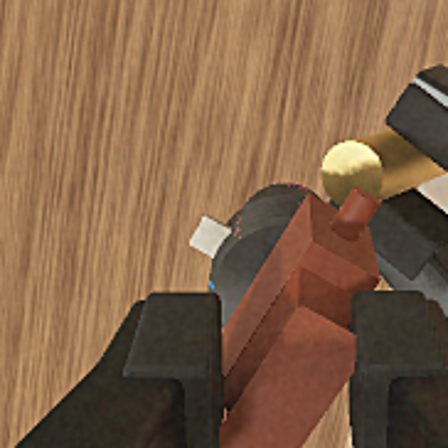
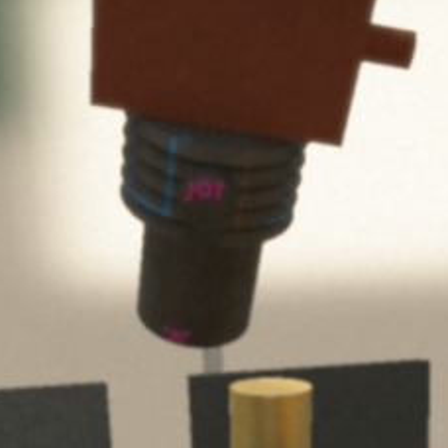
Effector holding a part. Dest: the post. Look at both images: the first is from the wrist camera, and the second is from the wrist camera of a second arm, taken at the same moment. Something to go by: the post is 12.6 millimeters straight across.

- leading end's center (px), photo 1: (285, 228)
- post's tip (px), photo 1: (351, 175)
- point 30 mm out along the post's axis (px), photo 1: (274, 202)
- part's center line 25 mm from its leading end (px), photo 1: (285, 277)
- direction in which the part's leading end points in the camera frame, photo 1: [0.00, -0.40, 0.92]
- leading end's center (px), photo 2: (193, 314)
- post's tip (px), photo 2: (270, 386)
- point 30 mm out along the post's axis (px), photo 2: (270, 182)
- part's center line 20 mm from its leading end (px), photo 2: (209, 194)
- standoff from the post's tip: 11 mm
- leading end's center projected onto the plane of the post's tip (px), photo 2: (195, 384)
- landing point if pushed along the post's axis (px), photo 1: (311, 217)
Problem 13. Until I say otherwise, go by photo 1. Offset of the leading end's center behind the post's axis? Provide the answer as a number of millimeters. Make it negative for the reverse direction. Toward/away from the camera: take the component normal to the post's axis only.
11
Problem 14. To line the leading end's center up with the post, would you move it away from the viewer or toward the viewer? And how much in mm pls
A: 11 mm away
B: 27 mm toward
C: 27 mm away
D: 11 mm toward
D
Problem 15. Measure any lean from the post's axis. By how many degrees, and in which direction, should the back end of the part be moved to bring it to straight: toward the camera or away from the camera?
24°, away from the camera
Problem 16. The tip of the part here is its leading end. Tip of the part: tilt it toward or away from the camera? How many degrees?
Toward, 24°
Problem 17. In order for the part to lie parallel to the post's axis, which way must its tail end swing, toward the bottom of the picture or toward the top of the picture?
up
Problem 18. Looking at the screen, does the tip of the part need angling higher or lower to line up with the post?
Lower
